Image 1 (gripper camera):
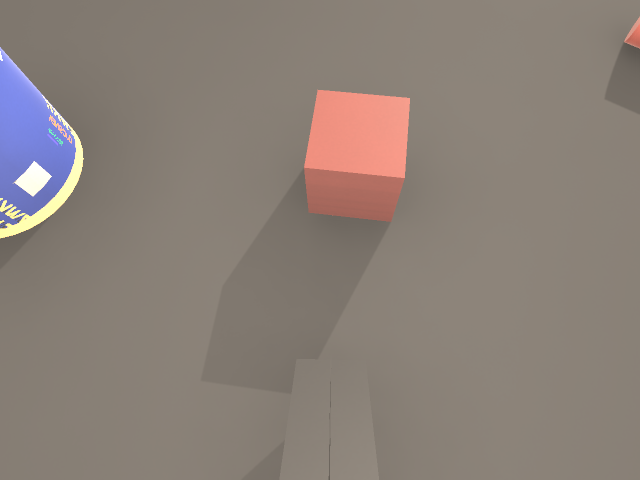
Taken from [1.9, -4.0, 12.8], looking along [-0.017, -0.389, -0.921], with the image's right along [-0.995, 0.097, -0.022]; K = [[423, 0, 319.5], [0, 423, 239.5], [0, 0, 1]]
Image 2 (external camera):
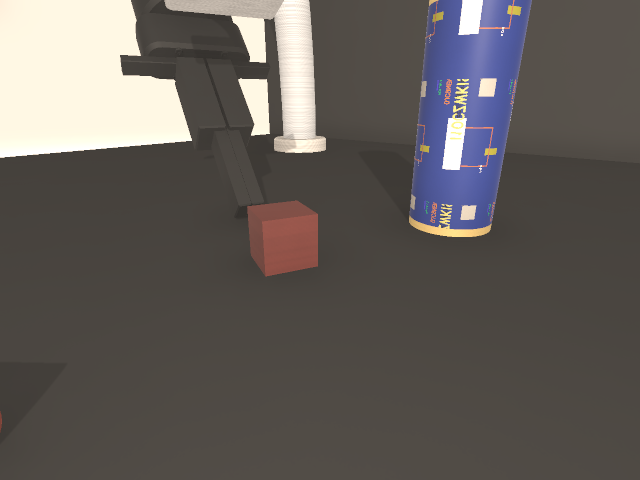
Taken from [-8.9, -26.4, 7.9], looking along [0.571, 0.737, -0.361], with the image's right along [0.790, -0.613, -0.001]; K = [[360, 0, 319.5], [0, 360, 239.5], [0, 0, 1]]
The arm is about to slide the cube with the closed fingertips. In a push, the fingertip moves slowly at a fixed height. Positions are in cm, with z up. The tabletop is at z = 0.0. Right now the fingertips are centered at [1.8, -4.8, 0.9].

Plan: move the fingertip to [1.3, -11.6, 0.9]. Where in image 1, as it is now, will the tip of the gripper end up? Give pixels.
[322, 166]

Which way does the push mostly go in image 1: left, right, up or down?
up

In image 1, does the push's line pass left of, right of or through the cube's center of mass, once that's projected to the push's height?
Left of it

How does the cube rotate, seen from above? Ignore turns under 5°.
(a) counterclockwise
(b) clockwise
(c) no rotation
b

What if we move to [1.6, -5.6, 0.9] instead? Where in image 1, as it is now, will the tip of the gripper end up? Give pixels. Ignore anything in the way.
[332, 355]

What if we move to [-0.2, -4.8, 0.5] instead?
[402, 379]
